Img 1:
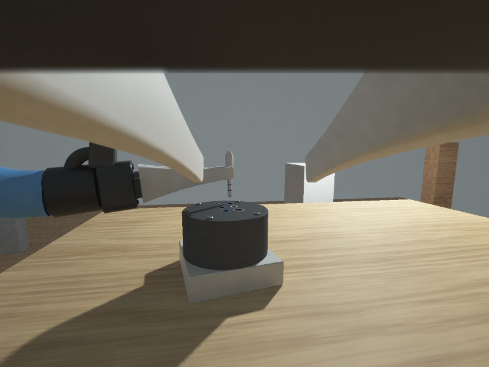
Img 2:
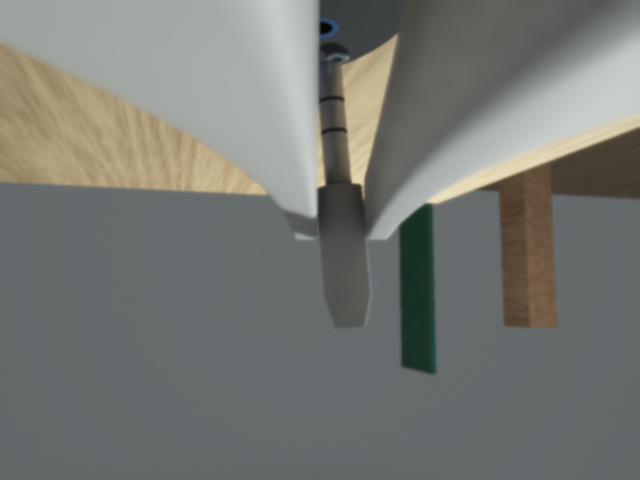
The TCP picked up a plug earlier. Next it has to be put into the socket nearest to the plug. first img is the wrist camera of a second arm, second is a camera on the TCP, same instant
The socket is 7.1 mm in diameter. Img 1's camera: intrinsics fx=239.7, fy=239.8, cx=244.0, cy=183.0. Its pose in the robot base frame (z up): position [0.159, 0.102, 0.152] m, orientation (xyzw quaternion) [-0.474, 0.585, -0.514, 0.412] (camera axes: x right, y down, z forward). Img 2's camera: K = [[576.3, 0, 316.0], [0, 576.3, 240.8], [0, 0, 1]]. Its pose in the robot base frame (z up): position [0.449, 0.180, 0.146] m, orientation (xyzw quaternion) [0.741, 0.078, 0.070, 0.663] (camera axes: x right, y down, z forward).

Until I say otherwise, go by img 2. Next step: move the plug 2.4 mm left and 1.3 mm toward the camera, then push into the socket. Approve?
Not yet. Swing the plug's back end 5 deg left, pivoting on its tip. Then make that move, and guide it straight in.
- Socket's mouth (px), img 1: [229, 203]
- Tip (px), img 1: [230, 197]
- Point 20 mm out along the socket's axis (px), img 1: [229, 188]
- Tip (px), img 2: [328, 64]
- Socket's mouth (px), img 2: [318, 28]
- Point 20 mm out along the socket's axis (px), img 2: [318, 109]
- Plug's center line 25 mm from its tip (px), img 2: [336, 166]
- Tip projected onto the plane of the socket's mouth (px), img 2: [328, 30]
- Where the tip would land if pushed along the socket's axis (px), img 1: [230, 203]

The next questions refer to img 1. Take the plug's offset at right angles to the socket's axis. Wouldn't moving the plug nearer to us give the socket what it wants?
Yes

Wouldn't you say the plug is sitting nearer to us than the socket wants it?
No
